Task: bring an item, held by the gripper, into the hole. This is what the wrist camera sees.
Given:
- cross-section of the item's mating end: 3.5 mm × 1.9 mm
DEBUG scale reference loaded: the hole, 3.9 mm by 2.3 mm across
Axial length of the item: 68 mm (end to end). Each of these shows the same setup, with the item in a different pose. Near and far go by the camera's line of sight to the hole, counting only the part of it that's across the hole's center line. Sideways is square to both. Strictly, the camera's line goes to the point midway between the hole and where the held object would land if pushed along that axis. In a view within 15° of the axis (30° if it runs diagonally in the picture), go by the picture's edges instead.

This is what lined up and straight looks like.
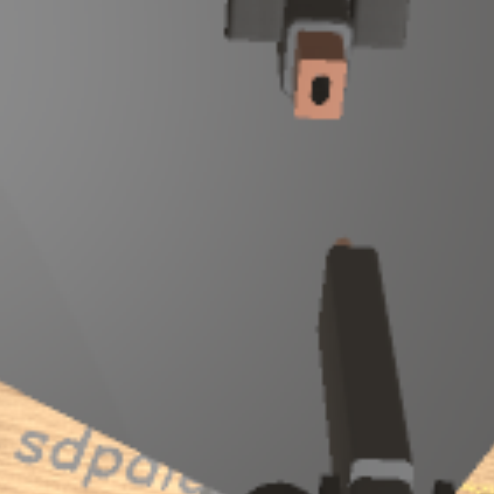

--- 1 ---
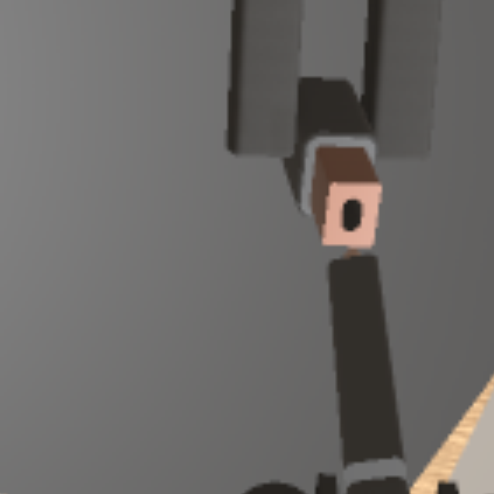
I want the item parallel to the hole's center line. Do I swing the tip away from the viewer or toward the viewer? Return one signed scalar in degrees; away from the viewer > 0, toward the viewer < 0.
-4

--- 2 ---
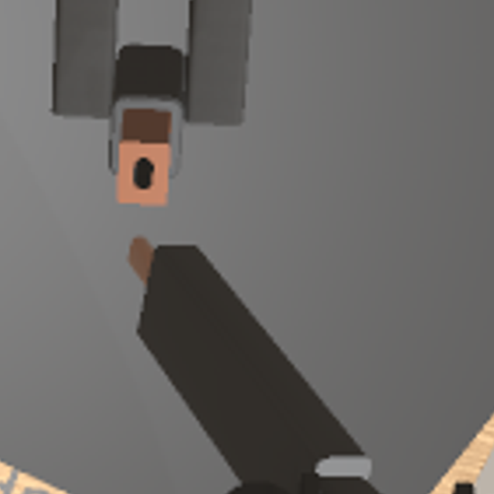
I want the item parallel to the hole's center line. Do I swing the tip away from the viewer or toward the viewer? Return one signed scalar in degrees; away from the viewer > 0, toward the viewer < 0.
0

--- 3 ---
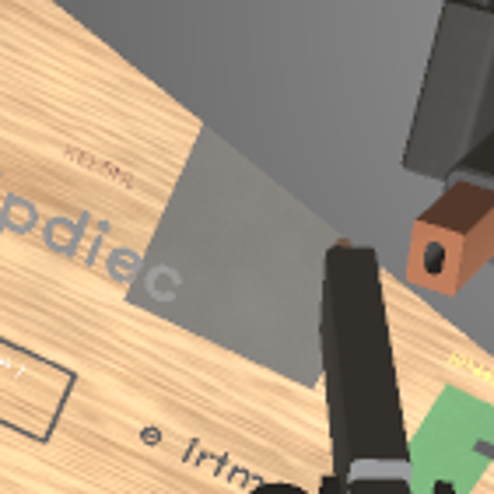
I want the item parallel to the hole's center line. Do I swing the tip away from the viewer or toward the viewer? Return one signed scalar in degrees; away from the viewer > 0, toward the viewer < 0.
-23
